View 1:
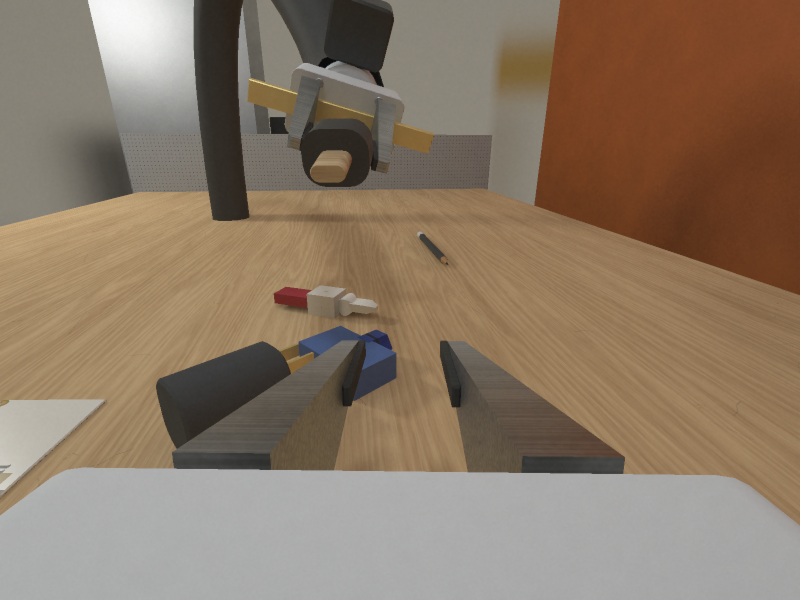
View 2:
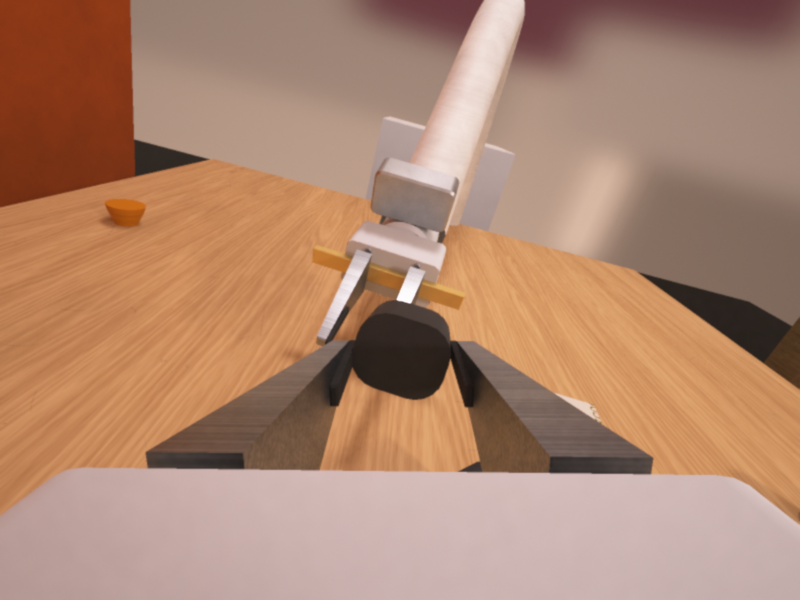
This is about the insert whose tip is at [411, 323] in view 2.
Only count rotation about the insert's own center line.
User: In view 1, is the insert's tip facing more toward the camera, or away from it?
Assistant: Toward
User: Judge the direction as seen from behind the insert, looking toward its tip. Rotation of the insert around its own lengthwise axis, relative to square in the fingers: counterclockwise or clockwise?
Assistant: Clockwise
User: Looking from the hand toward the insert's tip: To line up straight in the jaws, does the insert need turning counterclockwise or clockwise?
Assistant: Counterclockwise
